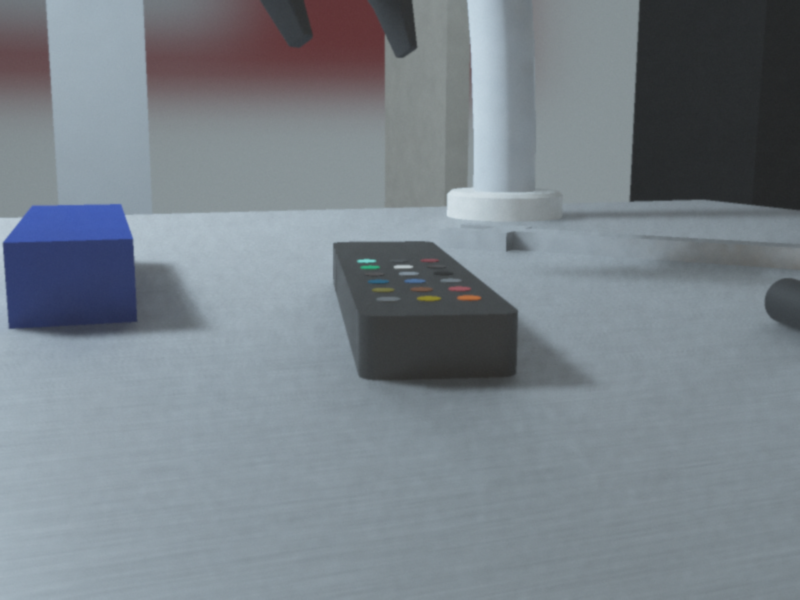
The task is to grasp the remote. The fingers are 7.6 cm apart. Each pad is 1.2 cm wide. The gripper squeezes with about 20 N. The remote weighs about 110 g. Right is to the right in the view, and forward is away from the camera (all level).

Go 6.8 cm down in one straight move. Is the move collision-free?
Yes
